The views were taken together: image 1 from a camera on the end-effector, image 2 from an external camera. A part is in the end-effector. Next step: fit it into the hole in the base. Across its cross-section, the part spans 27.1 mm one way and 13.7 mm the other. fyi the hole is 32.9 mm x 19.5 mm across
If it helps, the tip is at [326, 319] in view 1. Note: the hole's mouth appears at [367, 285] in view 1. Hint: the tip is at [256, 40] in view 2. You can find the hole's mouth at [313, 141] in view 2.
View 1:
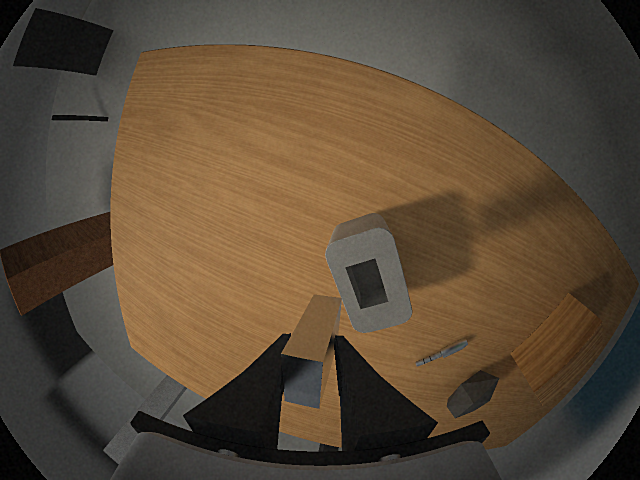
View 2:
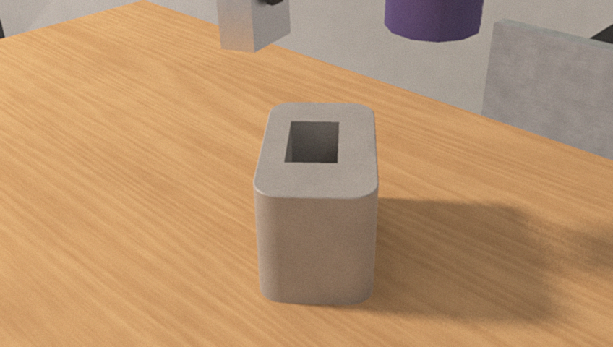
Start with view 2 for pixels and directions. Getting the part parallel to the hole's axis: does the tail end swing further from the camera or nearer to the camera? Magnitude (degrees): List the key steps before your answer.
Tip at [256, 40]
10 mm back along its center line: [255, 13]
If it were straight, that would be at [255, 14]
The difference has a component of 0.8 px further from the camera
At about 0.9 px/mm, that's 0.8 / 0.9 = 0.9 mm
Its tail end leans asin(0.9 / 10) = 5° that way, so its tip points nearer to the camera
Answer: nearer, 5°
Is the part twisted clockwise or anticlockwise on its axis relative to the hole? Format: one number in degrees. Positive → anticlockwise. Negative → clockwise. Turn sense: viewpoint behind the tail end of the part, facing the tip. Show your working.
Across its tip, its midline runs from [240, 39] to [273, 42]
Matched to the hole, that would run from [238, 41] to [275, 40]
So it's rolled about 23° clockwise
Answer: -23
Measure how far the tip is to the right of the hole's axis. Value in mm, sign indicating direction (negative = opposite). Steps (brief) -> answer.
Tip at [256, 40], hole at [313, 141]
Gap along the axis ≈ 37.4 mm
Pushed straight in, it lands at [261, 131]
Its miss has a component of 51.1 px to the left
Scale that way ≈ 2.58 px/mm
Offset = 51.1 / 2.58 = 19.8 mm
Answer: -19.8
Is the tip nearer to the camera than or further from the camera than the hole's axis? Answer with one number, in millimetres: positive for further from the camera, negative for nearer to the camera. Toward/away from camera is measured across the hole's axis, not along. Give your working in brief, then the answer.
View 2: tip at [256, 40], hole at [313, 141]
View 1: tip at [326, 319], hole at [367, 285]
Let g be the gap along the axis, d the offset away from view 2's camera, and s the offset to the right in view 2
s ≈ -19.8 mm
In view 2 it looks 36.6 mm out along the axis: 0.88 g + 0.48 d + 0.02 s = 36.6
In view 1 it looks 15.9 mm out along the axis: 0.48 g - 0.83 d - 0.27 s = 15.9
Solving: g = 37.2 mm, d = 8.8 mm
Answer: 8.8
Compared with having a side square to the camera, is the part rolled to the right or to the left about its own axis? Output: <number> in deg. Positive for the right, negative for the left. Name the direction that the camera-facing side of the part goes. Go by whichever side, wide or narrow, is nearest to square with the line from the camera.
-31
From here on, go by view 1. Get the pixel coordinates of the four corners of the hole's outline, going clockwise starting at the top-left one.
[345, 267], [375, 258], [388, 301], [360, 309]
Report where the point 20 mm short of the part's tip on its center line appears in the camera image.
[317, 343]
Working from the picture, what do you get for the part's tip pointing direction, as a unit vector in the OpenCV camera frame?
[0.22, -0.20, 0.95]
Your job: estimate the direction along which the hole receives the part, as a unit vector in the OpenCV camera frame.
[0.17, -0.26, 0.95]
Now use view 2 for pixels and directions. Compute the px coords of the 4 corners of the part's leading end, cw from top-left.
[221, 49], [259, 29], [290, 32], [254, 52]
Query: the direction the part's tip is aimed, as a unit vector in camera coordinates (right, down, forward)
[0.04, 0.89, 0.45]
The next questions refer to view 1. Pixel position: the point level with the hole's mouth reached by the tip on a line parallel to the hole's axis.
[333, 284]
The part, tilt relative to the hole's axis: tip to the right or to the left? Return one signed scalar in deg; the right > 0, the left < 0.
3
